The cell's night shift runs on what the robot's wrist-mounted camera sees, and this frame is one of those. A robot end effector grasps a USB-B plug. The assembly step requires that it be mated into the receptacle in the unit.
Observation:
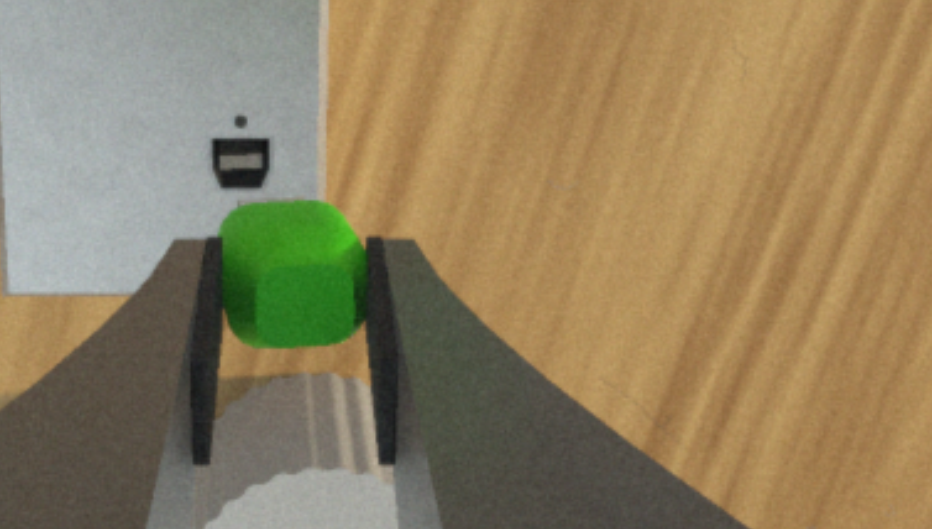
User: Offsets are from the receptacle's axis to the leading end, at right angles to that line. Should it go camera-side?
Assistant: No.

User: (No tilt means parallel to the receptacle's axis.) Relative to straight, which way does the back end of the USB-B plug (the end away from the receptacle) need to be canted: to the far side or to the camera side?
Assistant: Far side

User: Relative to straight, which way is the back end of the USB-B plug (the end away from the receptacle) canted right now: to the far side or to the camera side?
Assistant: Camera side

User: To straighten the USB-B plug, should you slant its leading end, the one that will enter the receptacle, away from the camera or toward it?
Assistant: toward

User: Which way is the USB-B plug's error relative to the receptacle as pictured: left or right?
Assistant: Right

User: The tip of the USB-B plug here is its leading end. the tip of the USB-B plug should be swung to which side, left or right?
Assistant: right

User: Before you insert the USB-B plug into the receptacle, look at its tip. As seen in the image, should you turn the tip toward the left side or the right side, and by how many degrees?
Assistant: The right side, 6 degrees
